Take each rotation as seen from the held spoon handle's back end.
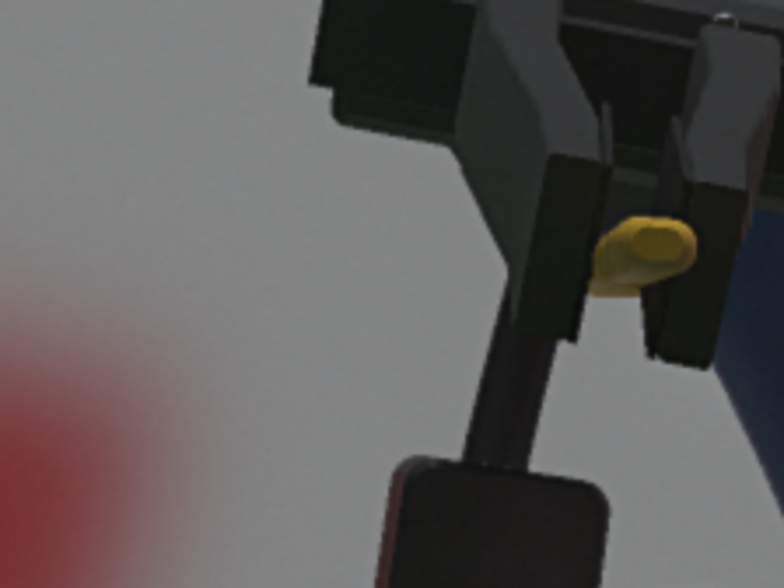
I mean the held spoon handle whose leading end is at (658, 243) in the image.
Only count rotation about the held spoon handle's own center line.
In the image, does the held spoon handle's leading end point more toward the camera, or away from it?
Toward
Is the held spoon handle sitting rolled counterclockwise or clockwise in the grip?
Clockwise
